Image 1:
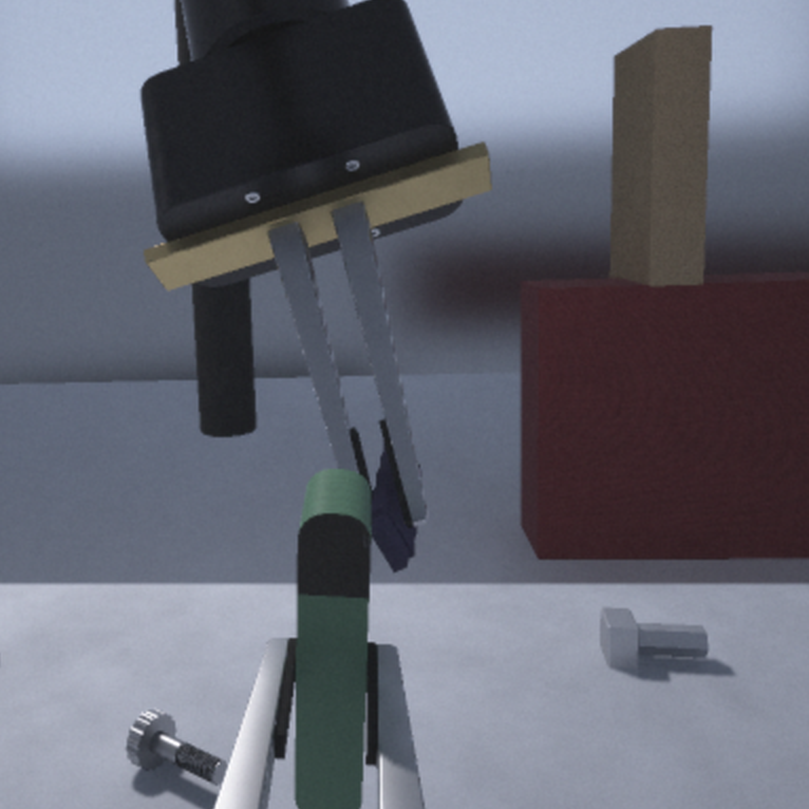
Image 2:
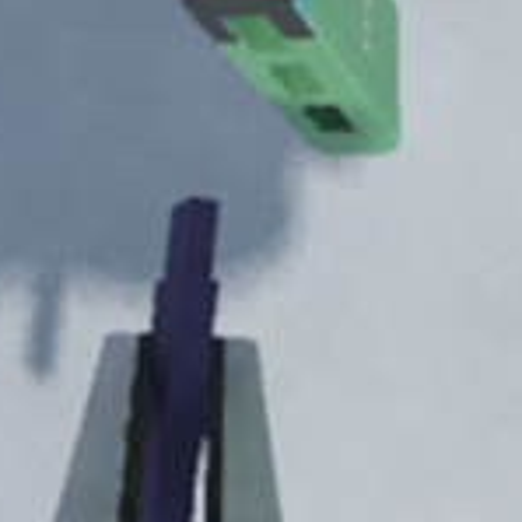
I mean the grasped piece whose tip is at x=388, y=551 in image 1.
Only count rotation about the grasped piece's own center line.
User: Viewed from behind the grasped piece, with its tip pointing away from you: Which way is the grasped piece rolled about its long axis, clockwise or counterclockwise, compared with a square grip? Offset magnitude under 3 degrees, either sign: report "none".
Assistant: clockwise

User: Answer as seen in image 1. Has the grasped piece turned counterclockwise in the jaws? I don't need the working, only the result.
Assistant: yes

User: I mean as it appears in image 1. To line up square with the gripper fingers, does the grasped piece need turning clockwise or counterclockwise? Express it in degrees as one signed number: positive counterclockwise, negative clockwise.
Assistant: -14

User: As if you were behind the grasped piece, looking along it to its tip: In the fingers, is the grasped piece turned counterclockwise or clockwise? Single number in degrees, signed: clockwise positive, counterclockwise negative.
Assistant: 14
